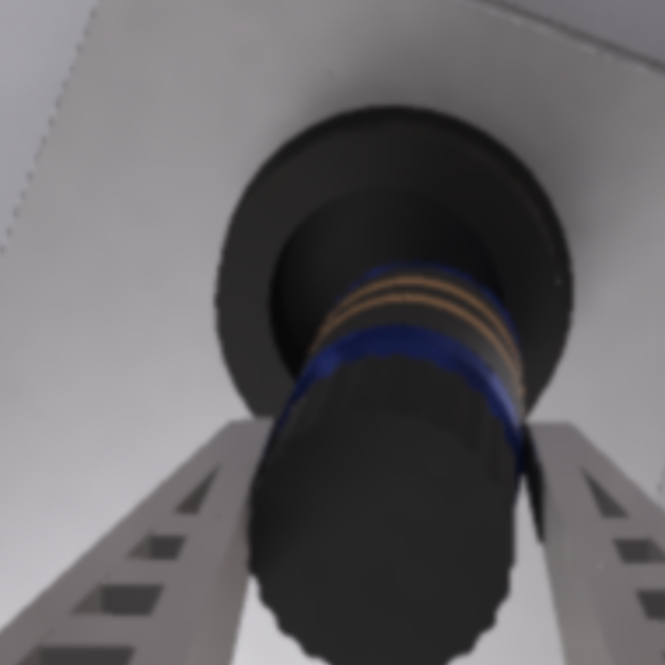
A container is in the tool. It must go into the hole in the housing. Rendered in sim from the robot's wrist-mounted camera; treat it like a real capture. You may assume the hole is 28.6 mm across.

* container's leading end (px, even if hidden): [420, 357]
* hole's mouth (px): [385, 307]
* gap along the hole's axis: 3.9 mm
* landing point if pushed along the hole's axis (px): [423, 346]
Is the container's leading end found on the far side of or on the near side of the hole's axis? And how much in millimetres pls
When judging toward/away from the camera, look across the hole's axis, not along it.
far side, 2.8 mm
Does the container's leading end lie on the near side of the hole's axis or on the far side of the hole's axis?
far side
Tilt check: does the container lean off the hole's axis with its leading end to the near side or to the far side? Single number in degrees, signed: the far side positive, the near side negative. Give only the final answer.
-2
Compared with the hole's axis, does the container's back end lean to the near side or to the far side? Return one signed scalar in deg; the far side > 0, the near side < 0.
2
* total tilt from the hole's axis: 3 deg
